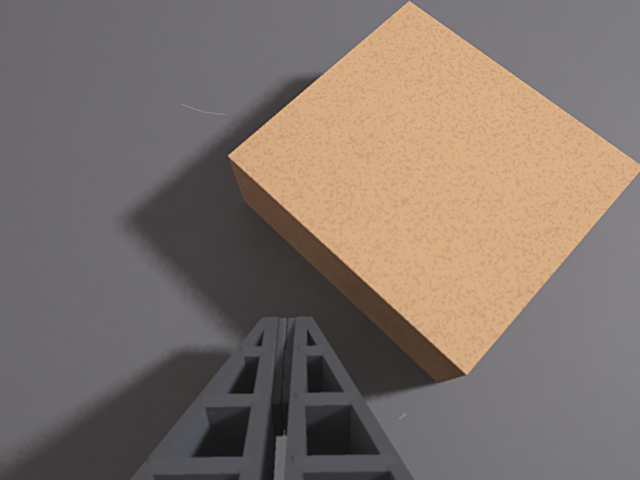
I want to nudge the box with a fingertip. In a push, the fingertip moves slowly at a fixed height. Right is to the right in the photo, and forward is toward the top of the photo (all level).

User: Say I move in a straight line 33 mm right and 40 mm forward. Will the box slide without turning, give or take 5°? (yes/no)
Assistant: yes
